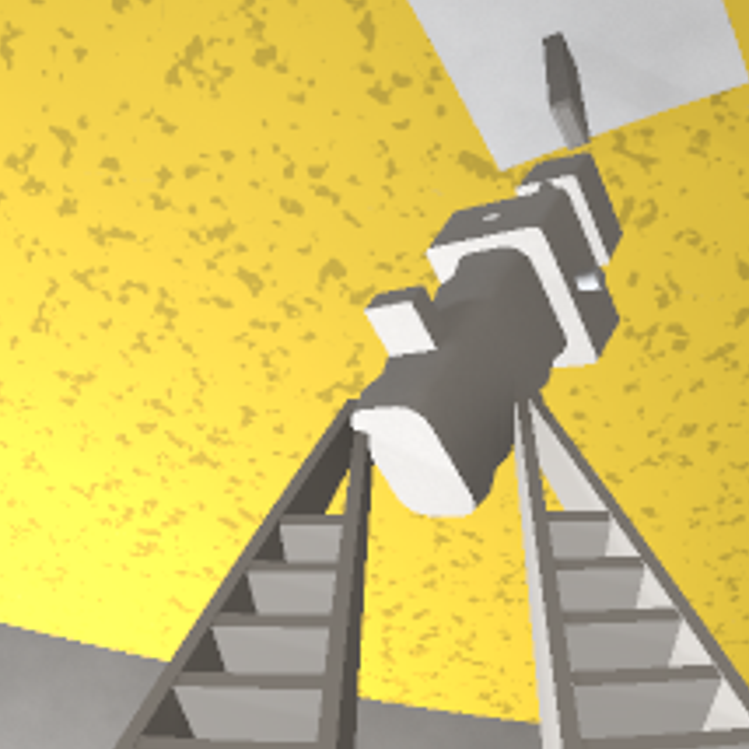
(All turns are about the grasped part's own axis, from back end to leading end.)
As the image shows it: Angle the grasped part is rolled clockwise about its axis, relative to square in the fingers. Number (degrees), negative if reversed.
-28
